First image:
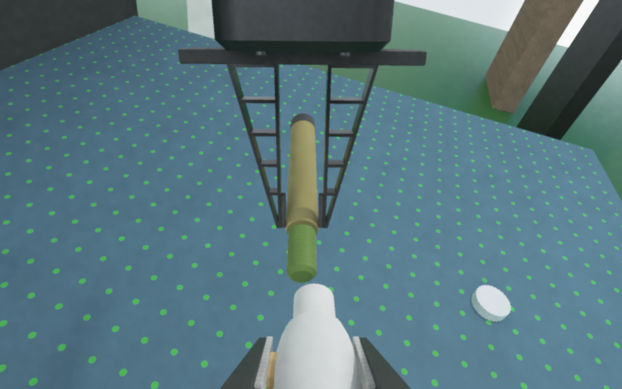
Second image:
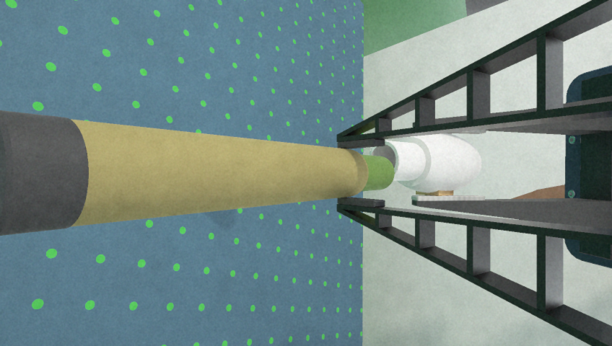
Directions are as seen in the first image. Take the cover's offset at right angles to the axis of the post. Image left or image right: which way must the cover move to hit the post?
Image left
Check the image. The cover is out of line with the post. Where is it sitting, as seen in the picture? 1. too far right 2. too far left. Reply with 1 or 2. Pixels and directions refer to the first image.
1
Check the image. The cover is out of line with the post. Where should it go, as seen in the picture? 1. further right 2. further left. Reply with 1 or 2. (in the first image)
2
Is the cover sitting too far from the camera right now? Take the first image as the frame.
Yes
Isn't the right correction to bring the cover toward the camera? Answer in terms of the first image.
Yes
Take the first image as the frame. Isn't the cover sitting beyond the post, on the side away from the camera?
Yes
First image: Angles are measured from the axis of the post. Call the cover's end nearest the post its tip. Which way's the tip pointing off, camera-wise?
Away from the camera.
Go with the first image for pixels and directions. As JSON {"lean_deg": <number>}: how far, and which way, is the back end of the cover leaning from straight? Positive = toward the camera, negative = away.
{"lean_deg": 16}
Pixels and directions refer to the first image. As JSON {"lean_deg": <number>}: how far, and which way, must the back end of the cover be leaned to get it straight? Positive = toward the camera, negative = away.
{"lean_deg": -16}
